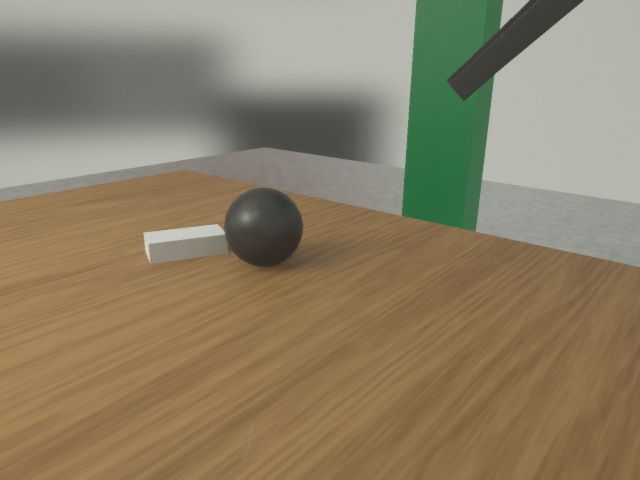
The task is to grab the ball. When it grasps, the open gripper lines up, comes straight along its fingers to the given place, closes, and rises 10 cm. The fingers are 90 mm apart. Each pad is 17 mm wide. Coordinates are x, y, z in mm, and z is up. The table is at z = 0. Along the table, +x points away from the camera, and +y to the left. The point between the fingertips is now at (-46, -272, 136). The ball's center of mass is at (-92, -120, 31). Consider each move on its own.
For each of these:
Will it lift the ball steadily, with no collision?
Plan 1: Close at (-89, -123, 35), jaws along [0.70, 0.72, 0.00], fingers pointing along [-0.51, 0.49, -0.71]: Yes.
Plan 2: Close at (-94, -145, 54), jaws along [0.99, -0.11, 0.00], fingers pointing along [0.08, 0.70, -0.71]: No.
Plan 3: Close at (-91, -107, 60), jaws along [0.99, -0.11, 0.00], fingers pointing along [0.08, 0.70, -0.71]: No.
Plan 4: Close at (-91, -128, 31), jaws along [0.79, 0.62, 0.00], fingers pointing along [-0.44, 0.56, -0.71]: Yes.
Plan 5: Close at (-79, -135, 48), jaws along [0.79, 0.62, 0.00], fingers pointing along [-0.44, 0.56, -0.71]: No.
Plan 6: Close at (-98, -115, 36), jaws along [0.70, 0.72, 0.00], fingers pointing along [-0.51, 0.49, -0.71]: Yes.
